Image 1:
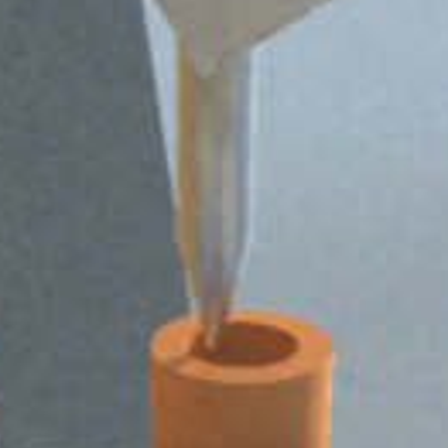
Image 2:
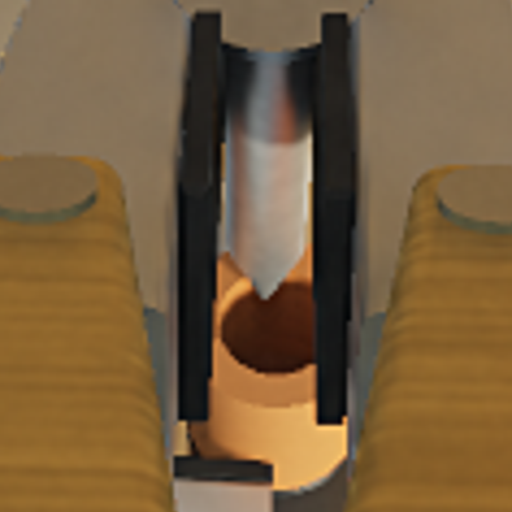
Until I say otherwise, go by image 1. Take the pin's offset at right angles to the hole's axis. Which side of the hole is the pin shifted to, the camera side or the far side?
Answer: The camera side, 1 mm.
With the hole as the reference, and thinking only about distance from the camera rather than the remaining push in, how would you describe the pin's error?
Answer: Closer to the camera than the target
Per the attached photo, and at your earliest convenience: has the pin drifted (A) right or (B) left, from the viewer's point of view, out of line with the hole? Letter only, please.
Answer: B
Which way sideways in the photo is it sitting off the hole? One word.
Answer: left
